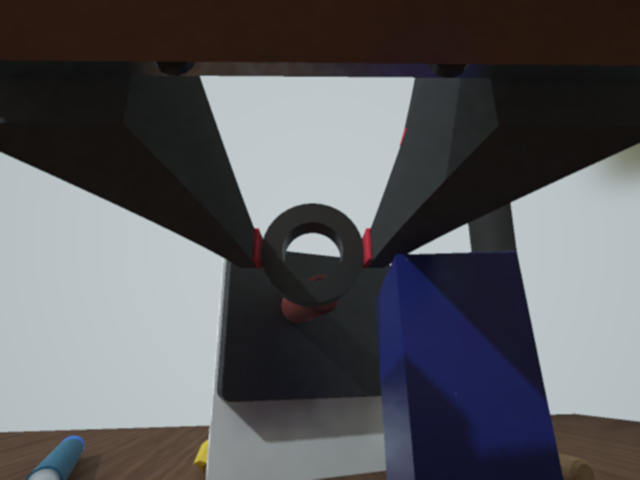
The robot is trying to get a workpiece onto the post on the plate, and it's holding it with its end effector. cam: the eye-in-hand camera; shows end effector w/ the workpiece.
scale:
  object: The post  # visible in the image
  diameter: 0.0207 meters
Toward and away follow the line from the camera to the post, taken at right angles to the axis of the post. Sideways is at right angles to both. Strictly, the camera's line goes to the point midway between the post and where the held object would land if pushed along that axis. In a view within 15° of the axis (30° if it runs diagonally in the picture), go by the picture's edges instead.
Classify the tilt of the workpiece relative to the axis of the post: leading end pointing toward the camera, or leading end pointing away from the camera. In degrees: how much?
away, 19.5°
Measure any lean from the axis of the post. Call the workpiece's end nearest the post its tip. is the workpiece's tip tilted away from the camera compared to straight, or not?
yes
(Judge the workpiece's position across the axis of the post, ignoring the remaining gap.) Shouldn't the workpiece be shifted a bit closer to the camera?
No
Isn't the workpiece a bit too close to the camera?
Yes
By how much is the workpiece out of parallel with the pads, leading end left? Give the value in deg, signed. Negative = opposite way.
0.0
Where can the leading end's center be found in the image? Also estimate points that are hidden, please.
(312, 259)
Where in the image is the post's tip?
(323, 293)
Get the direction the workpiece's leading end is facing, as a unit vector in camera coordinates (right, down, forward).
[-0.02, 0.30, 0.95]
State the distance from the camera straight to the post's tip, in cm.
19.5 cm
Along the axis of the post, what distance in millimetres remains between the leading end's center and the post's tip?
13.9 mm
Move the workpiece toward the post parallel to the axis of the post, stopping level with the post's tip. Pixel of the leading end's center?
(302, 267)
